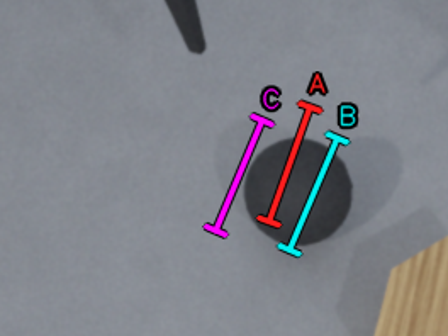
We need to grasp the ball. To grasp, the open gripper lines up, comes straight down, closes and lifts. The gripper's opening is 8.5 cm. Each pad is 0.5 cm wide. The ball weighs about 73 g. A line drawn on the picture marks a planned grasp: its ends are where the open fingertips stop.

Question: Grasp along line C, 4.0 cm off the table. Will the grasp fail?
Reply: Yes
